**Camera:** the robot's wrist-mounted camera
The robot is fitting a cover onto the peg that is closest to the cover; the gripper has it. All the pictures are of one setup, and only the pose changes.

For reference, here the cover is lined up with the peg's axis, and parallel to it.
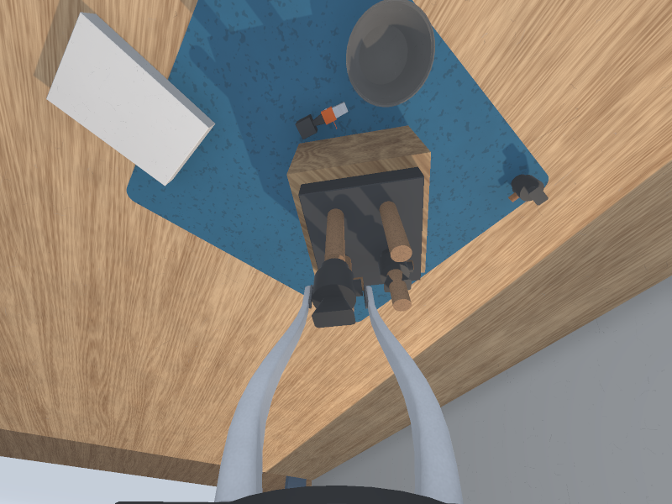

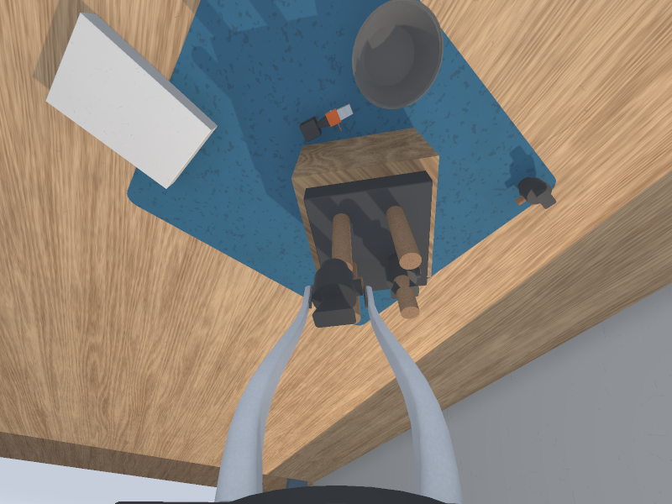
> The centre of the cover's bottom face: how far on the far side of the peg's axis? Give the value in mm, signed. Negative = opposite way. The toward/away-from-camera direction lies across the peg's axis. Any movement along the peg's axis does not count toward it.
-0.2

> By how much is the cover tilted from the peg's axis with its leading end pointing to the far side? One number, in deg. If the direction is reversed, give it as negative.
1.3
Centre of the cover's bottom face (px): (334, 269)

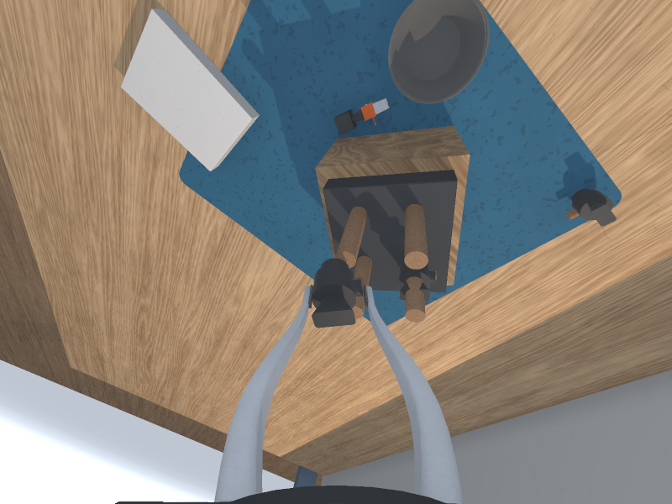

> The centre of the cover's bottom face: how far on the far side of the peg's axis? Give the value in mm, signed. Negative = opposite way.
6.0

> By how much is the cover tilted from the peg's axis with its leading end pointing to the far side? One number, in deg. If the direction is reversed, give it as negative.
2.6
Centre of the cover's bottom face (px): (334, 268)

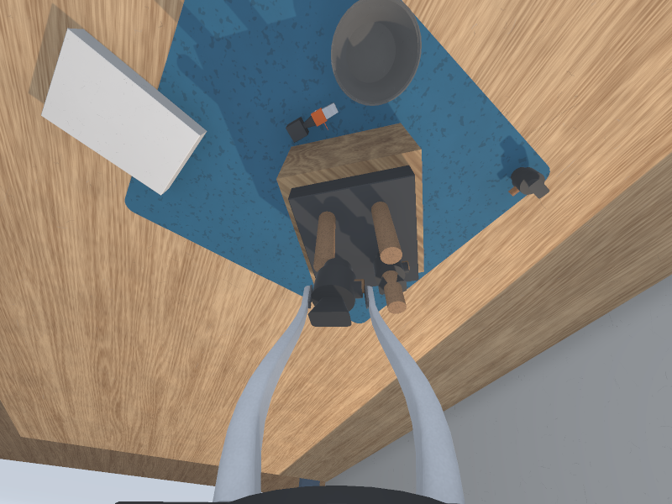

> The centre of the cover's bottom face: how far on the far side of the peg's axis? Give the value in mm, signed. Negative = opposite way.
-1.0

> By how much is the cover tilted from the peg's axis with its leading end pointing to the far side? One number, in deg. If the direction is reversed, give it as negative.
-1.6
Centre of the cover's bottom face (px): (338, 268)

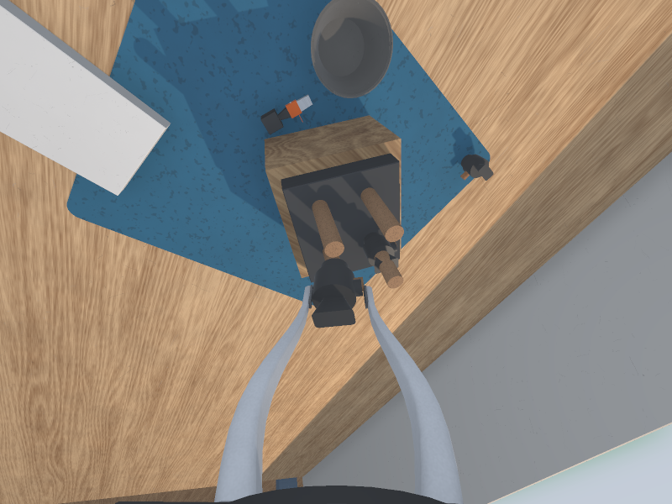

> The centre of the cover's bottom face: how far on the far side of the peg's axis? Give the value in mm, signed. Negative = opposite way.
1.0

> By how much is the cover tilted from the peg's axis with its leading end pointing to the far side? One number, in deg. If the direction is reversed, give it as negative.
4.1
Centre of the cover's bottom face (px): (334, 268)

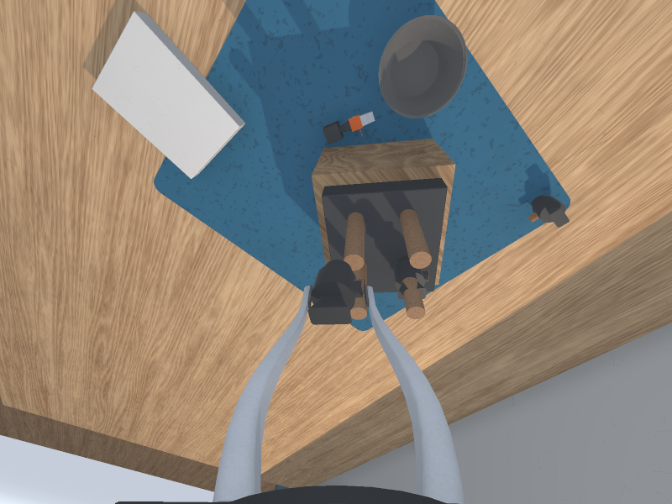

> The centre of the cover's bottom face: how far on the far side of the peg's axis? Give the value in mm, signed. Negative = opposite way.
0.7

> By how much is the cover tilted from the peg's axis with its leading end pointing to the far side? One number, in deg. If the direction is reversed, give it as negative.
3.2
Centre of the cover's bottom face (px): (338, 271)

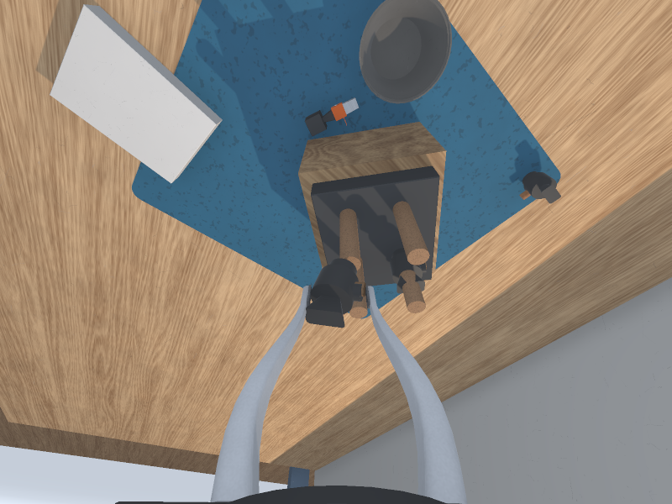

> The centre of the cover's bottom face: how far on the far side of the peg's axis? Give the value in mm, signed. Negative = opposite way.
-0.5

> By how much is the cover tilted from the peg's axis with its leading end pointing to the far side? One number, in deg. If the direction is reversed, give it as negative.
1.3
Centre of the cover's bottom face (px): (343, 269)

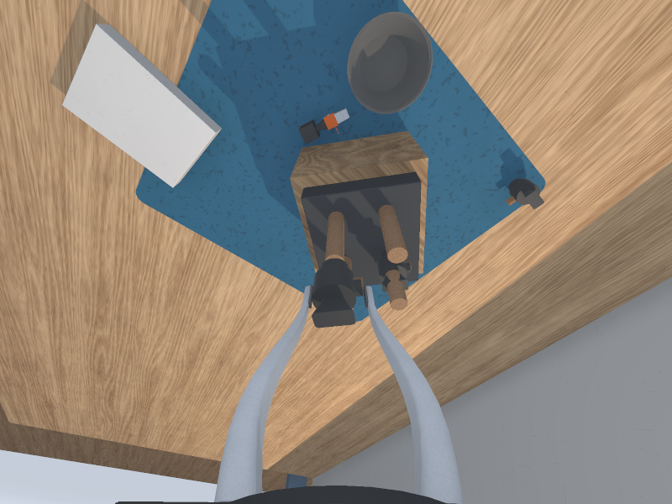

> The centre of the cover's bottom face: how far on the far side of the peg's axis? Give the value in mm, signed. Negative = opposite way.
-6.9

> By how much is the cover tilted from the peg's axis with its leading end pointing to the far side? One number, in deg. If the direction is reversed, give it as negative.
0.0
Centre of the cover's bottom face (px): (334, 268)
